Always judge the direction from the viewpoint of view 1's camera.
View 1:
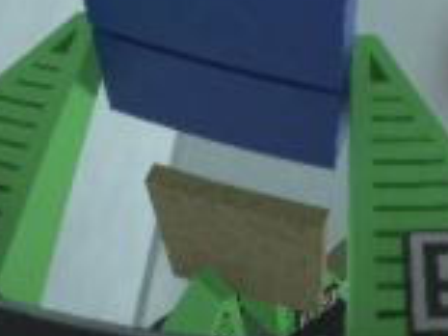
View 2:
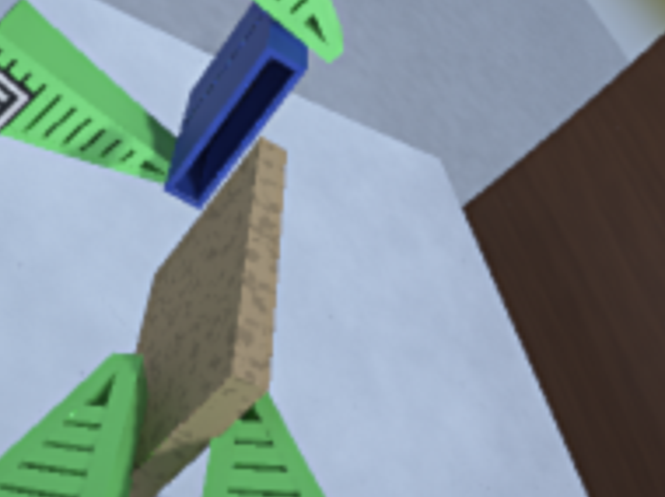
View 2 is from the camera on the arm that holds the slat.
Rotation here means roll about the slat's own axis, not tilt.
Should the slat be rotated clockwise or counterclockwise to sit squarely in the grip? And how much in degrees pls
clockwise, 31°
